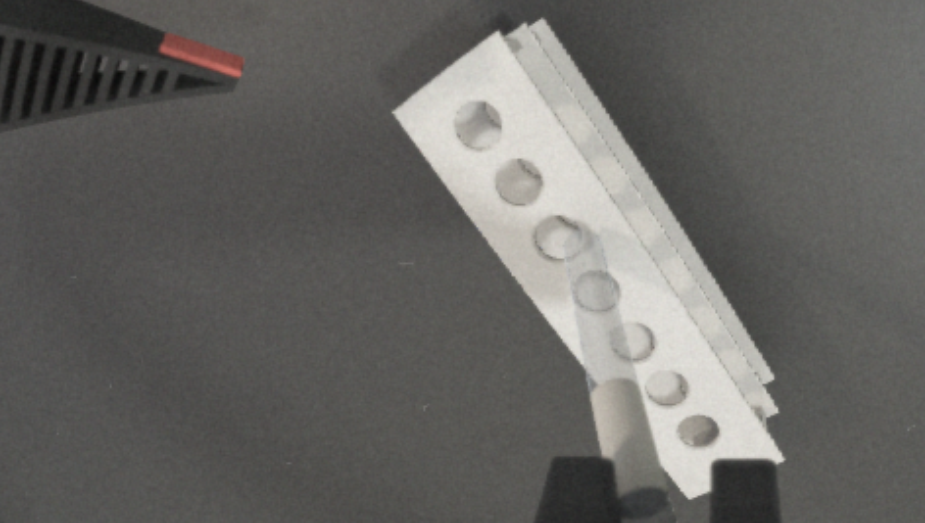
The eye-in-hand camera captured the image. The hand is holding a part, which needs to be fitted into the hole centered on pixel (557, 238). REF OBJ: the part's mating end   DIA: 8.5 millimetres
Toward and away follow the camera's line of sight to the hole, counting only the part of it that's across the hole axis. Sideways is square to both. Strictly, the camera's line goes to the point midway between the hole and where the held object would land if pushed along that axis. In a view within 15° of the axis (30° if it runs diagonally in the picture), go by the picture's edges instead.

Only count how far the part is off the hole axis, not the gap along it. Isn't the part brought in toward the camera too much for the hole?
Yes
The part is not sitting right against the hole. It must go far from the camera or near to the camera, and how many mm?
Far from the camera, by 3.3 mm.
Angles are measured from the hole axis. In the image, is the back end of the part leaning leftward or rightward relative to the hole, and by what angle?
Rightward, 21°
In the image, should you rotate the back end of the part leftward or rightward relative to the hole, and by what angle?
Leftward, 21°
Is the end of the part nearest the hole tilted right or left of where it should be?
left
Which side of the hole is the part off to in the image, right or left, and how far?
Right, 5.4 mm
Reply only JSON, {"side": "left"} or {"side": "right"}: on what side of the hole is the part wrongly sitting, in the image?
{"side": "right"}
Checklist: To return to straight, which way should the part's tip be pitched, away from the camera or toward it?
The tip should be pitched 4° away from the camera.
